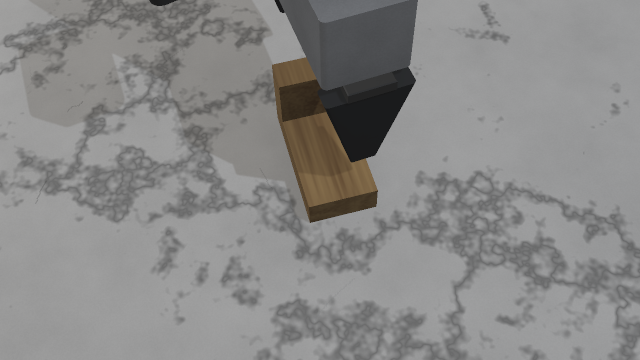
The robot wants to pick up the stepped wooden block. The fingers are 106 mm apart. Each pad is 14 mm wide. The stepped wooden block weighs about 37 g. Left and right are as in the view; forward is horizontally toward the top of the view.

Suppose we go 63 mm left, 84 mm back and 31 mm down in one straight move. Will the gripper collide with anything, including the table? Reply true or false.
false
